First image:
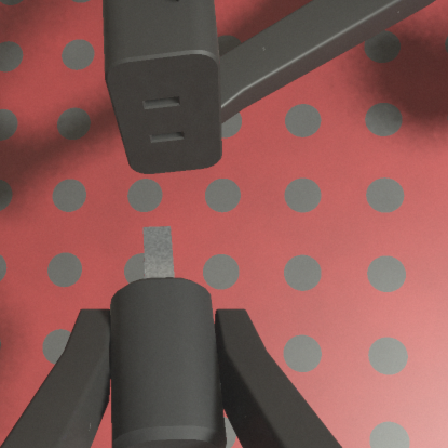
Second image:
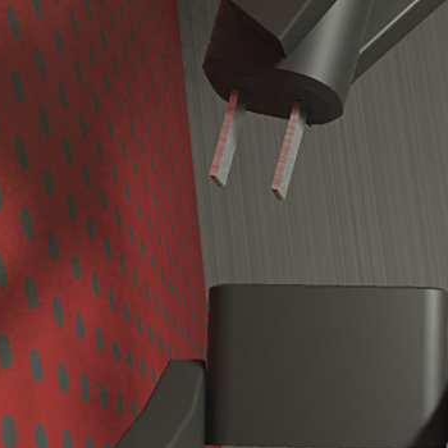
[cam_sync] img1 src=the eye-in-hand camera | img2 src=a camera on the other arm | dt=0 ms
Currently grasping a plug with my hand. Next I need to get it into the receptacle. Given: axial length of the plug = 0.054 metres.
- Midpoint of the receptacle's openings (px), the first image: [164, 120]
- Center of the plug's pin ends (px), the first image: [156, 245]
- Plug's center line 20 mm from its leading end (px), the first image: [160, 316]
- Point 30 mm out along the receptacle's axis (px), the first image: [172, 245]
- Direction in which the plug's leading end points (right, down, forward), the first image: [-0.04, -0.85, 0.53]
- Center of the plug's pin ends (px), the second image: [246, 189]
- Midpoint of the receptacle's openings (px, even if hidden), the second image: [332, 296]
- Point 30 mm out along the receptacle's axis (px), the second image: [336, 139]
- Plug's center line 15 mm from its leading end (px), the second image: [266, 115]
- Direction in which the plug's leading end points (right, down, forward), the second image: [-0.26, 0.97, 0.00]
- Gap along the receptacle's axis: 22 mm
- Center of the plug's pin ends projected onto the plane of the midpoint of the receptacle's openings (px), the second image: [243, 298]
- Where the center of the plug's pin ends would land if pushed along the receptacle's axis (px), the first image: [152, 164]
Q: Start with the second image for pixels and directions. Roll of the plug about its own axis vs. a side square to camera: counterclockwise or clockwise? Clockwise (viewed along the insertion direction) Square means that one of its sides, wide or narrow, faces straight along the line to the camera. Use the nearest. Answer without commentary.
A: Clockwise
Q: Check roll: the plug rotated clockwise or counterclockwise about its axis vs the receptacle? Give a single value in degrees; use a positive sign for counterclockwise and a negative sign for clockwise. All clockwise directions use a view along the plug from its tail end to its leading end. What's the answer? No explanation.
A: -8
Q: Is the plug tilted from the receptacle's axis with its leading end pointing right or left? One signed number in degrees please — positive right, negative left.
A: -14
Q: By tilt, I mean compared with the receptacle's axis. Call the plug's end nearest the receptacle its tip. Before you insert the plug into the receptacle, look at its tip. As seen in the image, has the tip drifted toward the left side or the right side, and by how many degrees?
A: The left side, 14 degrees
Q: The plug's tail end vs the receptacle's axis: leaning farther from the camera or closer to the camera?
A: Closer
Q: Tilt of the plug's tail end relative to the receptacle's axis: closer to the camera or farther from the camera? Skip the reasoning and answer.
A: Closer
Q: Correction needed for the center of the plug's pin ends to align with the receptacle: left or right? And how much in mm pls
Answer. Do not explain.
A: 17 mm right
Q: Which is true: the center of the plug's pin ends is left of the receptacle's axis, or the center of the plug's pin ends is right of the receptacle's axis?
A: Left
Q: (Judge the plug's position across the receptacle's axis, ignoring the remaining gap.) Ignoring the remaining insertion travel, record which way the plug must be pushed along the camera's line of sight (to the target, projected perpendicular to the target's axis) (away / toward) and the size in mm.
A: Toward, 6 mm
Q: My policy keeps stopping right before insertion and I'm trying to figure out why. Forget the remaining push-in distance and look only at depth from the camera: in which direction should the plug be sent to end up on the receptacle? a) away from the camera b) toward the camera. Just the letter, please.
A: b
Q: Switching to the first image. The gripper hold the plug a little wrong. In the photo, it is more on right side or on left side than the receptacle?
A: Left side
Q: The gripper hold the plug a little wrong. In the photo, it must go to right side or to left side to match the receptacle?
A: Right side
